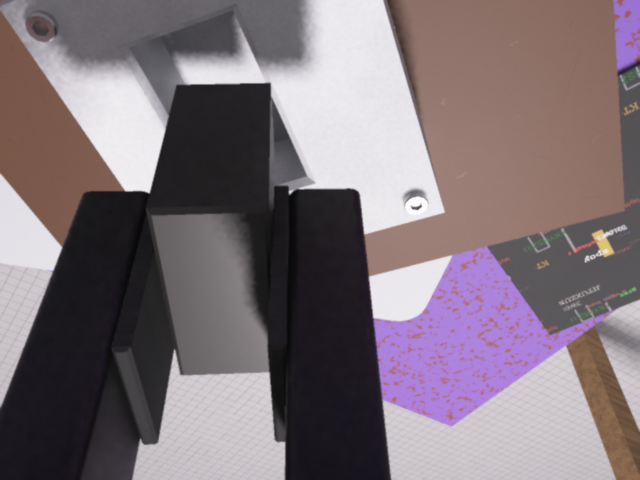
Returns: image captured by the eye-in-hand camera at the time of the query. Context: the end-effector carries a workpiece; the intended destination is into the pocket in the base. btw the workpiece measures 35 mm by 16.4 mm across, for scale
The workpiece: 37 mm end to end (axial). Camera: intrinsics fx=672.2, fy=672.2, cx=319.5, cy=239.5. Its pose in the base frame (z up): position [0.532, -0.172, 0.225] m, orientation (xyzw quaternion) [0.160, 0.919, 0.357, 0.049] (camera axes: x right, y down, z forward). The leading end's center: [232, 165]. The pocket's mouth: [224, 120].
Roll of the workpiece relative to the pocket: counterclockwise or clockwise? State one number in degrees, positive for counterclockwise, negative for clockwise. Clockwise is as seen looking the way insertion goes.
-19
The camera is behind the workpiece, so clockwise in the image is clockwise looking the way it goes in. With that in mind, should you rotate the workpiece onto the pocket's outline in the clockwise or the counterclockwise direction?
Rotate it in the counterclockwise direction.
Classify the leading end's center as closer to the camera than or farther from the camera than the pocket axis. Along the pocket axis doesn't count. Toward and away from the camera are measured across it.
farther
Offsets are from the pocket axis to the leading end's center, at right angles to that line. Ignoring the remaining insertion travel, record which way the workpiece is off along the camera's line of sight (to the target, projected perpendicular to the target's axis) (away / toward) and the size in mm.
Away, 2 mm
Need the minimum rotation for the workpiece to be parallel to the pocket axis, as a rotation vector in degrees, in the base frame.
[-2, 2, 0]
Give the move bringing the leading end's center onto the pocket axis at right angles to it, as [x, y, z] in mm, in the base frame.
[1.2, -3.2, 0.0]
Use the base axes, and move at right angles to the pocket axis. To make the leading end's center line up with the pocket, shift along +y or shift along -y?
-y
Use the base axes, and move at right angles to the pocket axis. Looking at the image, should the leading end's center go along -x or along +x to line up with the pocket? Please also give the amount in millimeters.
1 mm +x
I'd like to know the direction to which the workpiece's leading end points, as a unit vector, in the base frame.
[0.04, 0.03, -1.00]
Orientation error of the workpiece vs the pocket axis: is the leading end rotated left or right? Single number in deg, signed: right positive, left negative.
-1
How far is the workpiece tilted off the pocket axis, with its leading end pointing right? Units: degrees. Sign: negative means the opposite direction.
-1
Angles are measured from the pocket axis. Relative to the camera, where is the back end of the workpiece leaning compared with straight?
Toward the camera
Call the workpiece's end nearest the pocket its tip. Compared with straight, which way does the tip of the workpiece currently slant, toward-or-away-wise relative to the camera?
Away from the camera
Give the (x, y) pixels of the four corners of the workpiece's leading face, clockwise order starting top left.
[181, 86], [266, 84], [274, 231], [202, 233]
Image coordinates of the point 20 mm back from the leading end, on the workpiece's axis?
[226, 230]
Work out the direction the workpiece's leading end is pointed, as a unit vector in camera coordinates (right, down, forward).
[-0.05, -0.64, 0.77]
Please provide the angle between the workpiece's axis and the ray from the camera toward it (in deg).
34
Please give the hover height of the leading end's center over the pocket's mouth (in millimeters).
12
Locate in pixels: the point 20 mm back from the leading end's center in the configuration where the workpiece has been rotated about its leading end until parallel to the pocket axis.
[223, 234]
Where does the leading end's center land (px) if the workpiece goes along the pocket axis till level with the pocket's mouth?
[236, 131]
